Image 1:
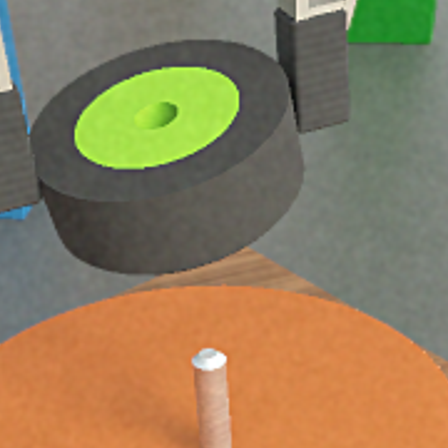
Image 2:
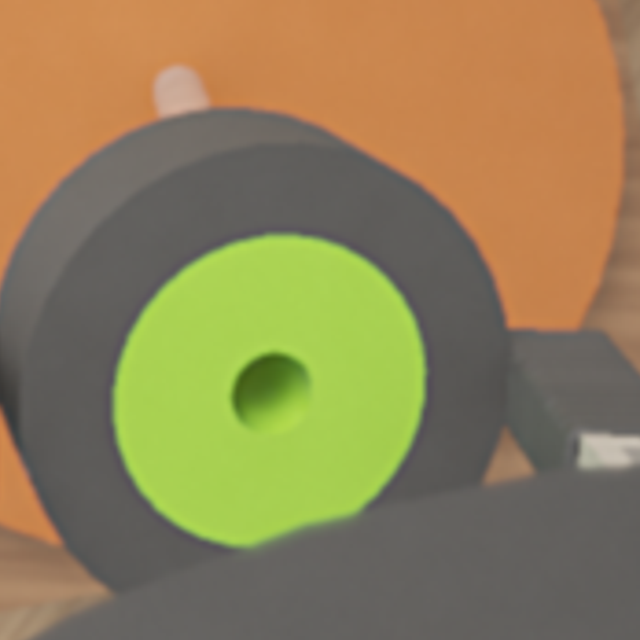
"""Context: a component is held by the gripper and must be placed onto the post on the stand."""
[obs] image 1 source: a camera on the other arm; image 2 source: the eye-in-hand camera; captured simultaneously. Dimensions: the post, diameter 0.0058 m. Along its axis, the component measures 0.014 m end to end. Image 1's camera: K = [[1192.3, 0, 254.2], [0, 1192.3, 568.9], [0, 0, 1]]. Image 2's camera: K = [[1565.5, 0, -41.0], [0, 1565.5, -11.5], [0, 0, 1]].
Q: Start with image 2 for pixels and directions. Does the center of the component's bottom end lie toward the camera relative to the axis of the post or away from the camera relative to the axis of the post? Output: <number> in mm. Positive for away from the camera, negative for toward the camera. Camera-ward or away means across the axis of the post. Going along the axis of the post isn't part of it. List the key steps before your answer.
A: Image 2: leading end at [216, 331], post at [195, 148]
Image 1: leading end at [179, 193], post at [208, 353]
Let g be the gap along the axis, d the offset away from image 2's camera, and s the offset to the right in image 2
s ≈ -2.6 mm
In image 2 it looks 16.3 mm out along the axis: 0.34 g + 0.94 d + 0.02 s = 16.3
In image 1 it looks 26.1 mm out along the axis: 0.84 g + 0.44 d - 0.31 s = 26.1
Solving: g = 25.9 mm, d = 8.0 mm
Final answer: 8.0

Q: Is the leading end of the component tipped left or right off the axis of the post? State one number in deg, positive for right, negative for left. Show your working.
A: Leading end at [216, 331]
10 mm back along its center line: [253, 373]
If it were straight, that would be at [229, 383]
The difference has a component of 26.8 px right
At about 11.95 px/mm, that's 26.8 / 11.95 = 2.2 mm
Its tail end leans asin(2.2 / 10) = 13° that way, so its leading end points left
Final answer: -13
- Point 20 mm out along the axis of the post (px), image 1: [199, 248]
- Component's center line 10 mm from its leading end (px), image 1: [163, 140]
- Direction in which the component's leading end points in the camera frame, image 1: [0.20, 0.59, 0.78]
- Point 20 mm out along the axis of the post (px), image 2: [216, 219]
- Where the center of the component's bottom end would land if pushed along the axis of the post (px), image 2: [189, 223]
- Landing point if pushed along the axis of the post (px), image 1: [192, 329]
